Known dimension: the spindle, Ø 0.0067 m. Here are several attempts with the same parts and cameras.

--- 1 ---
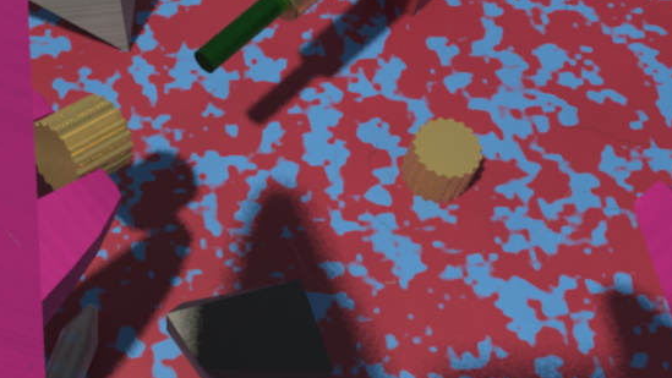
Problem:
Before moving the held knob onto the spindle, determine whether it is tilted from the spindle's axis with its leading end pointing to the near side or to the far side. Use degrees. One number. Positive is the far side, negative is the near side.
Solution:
+14
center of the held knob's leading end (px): [107, 129]
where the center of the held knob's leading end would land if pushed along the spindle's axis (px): [194, 57]
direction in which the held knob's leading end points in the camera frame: [0.76, -0.37, 0.53]

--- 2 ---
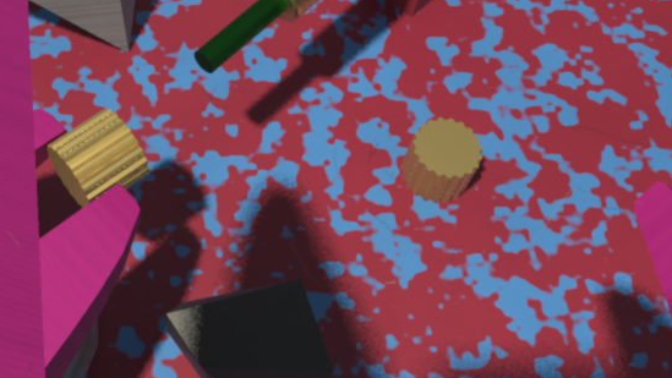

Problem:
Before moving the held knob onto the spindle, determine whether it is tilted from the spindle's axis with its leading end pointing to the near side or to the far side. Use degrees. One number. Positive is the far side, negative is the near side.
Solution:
-3
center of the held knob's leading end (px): [126, 141]
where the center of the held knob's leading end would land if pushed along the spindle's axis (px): [206, 74]
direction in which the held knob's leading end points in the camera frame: [0.82, -0.51, 0.26]

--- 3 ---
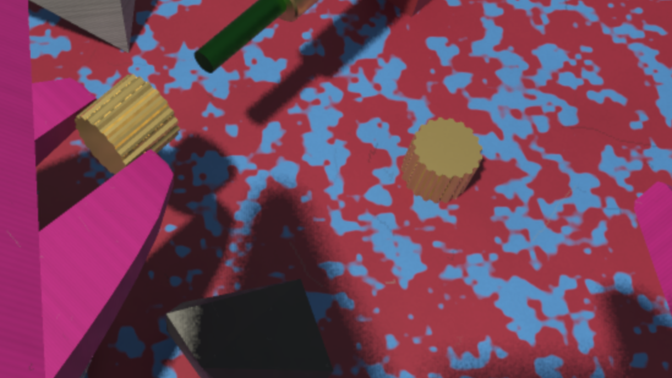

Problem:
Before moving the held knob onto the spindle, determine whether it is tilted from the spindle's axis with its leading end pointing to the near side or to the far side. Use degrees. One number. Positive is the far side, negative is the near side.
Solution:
0
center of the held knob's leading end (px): [152, 105]
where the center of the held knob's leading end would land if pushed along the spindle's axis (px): [203, 62]
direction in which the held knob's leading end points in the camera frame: [0.74, -0.59, 0.32]

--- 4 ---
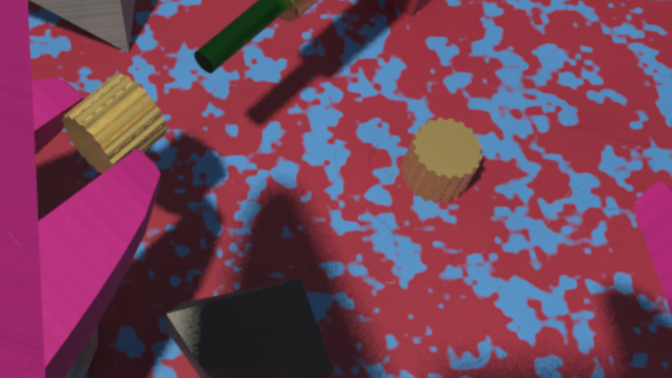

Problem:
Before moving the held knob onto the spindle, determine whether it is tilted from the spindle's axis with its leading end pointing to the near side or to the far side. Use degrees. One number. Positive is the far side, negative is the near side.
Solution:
0
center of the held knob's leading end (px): [140, 104]
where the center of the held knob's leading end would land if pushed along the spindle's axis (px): [197, 56]
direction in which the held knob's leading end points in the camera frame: [0.74, -0.59, 0.32]
